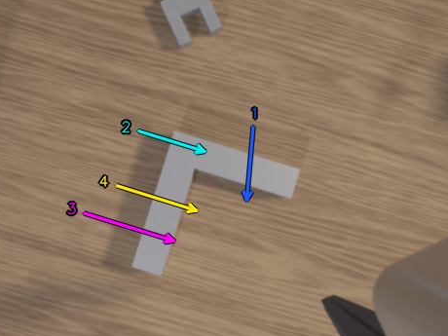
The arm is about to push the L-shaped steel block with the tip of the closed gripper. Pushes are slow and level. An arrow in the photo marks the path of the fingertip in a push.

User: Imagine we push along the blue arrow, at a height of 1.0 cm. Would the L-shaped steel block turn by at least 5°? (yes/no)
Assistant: yes
